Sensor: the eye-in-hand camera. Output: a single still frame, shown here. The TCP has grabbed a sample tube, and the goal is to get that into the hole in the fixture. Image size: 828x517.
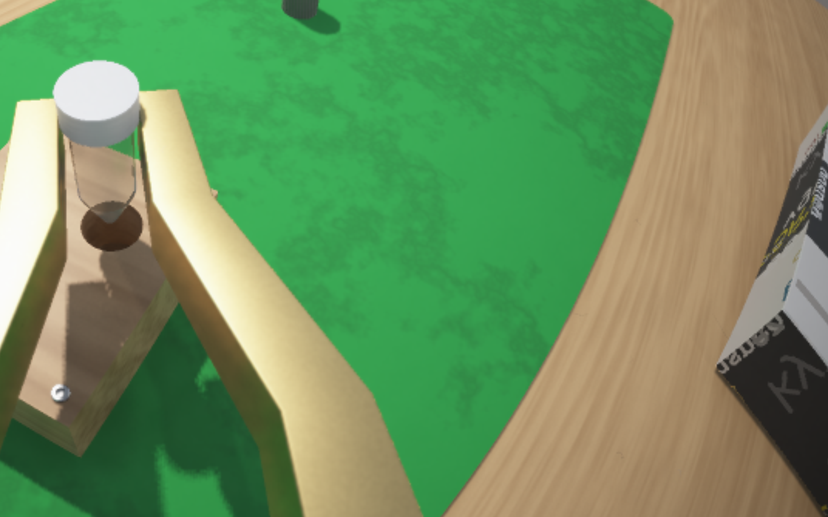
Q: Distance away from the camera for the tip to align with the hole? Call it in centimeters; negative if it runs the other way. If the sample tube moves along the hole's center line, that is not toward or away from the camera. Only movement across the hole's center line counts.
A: 0.03
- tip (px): (110,217)
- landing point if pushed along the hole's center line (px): (110,226)

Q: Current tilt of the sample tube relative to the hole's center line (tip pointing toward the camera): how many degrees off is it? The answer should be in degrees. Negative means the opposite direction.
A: -3

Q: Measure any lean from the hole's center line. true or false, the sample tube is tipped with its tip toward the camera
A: false
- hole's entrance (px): (111,225)
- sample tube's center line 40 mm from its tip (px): (97,103)
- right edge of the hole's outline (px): (143,222)
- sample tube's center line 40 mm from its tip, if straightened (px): (100,96)
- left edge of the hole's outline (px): (80,227)
